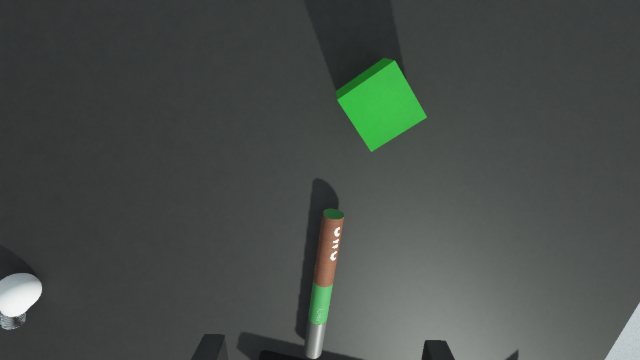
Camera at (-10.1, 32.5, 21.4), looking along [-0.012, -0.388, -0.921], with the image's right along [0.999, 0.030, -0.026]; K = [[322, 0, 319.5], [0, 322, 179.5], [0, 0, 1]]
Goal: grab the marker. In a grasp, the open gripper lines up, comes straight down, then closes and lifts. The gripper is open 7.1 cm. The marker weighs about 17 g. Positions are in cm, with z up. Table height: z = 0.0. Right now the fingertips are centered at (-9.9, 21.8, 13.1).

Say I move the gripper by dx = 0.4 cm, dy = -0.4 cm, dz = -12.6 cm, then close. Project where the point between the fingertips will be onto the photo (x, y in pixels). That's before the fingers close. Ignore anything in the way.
(331, 209)

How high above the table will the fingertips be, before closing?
0.5 cm

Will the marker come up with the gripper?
Yes

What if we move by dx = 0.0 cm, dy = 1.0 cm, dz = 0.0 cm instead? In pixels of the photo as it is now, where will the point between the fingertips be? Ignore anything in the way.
(324, 338)
